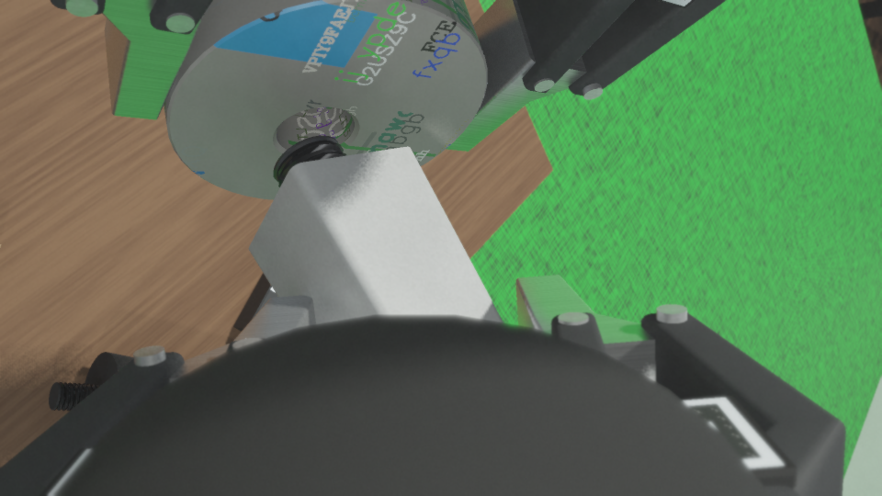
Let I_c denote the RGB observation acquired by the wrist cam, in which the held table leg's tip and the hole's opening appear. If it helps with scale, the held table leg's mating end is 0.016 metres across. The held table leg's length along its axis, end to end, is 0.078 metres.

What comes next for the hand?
Swing the held table leg's rear end 14.9° left and 3.0° towards the camera, pivoting on its tip. Shift the held table leg 3.5 mm right and 3.4 mm away from the camera. Then slide it straight in.
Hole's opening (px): (316, 134)
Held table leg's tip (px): (305, 157)
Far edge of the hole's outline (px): (321, 155)
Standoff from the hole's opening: 7.6 mm
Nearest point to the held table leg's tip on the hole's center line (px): (323, 162)
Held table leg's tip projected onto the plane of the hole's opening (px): (298, 129)
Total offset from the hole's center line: 4.9 mm
